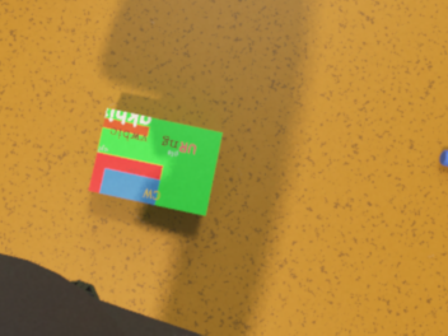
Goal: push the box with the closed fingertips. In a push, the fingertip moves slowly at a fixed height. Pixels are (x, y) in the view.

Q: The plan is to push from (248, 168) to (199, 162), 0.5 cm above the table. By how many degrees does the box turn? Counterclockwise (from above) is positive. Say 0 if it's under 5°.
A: 0
